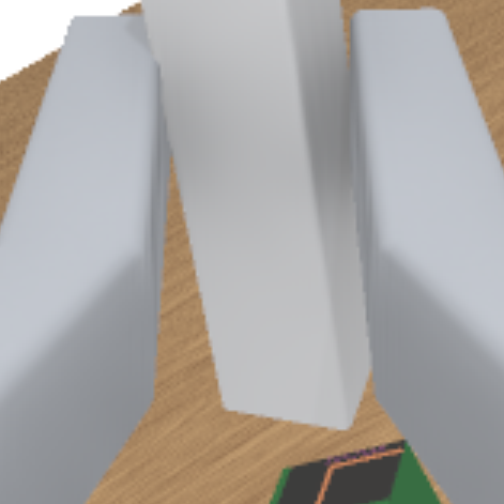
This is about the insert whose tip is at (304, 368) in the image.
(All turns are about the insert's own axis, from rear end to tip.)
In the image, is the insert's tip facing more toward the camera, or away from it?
Away
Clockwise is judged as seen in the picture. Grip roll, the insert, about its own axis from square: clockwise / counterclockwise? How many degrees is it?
20 degrees clockwise
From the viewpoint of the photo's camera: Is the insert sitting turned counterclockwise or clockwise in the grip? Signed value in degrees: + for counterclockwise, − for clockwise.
-20
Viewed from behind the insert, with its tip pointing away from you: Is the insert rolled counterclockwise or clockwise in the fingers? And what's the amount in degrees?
20 degrees clockwise
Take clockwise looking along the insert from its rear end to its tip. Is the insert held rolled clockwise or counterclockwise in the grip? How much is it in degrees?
20 degrees clockwise
